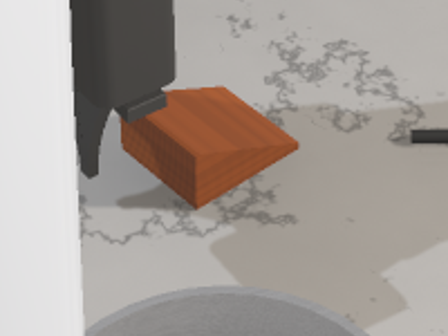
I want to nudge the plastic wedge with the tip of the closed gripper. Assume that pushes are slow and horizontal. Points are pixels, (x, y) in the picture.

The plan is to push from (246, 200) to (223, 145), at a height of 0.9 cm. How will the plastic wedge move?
It slides, and turns counterclockwise by about 10° (seen from above).
